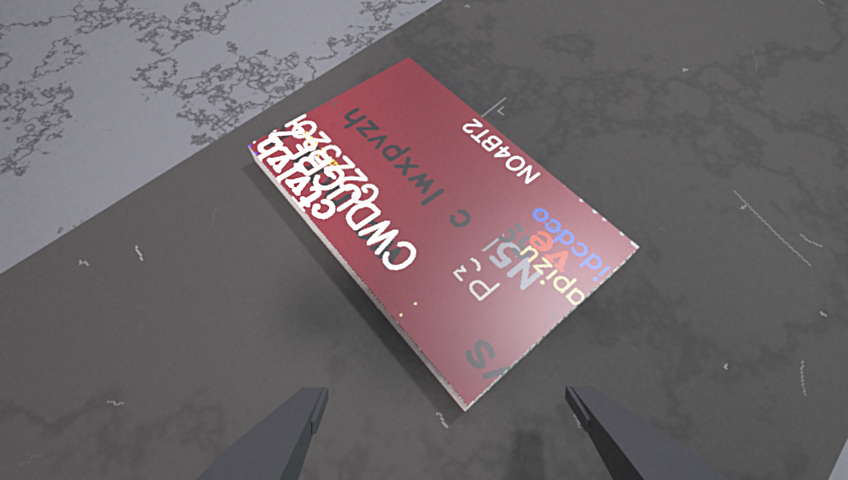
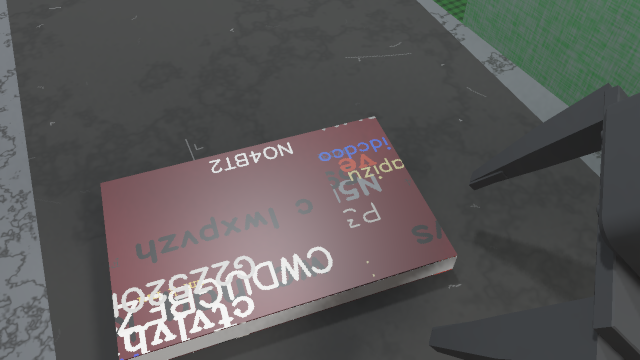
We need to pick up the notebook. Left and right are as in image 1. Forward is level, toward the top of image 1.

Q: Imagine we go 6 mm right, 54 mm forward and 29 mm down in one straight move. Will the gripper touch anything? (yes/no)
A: yes
